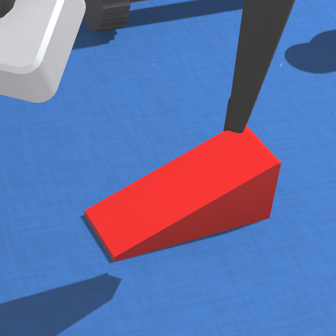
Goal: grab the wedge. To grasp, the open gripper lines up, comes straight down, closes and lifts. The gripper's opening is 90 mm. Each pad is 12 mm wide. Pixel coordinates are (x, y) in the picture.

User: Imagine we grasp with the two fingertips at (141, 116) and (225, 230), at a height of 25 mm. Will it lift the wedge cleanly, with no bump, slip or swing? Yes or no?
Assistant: No
